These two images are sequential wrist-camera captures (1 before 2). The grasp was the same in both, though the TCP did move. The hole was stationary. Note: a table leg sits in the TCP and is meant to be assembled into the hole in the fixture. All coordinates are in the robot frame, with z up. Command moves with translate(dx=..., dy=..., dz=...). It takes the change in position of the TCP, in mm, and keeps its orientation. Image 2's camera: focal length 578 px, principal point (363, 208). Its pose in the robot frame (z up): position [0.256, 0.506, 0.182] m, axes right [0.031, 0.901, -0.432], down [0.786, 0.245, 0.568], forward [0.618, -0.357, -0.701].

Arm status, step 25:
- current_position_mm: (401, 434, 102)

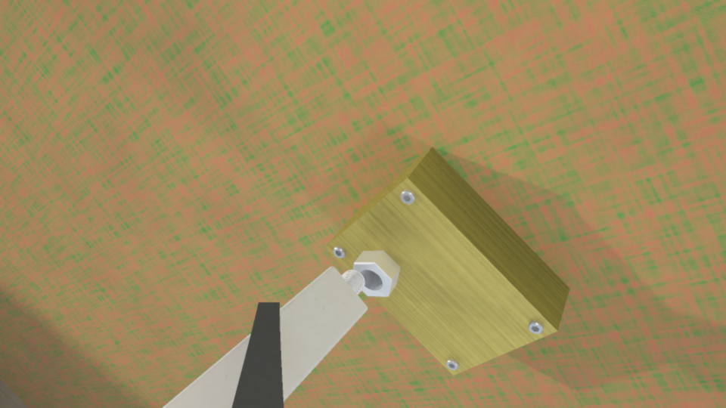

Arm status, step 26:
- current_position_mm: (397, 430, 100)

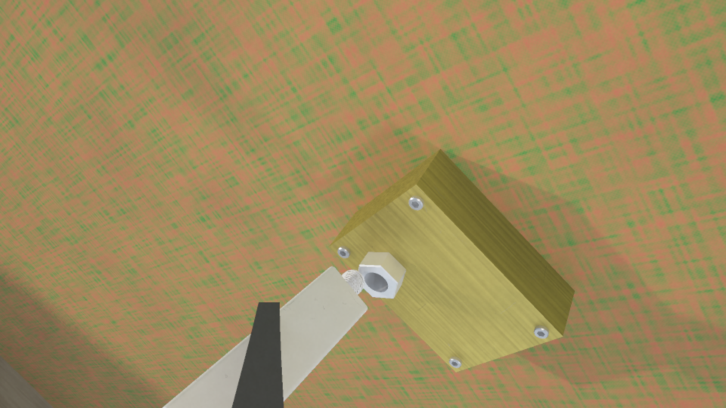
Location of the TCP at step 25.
(401, 434, 102)

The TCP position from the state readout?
(397, 430, 100)

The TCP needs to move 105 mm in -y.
translate(dx=0, dy=-105, dz=0)
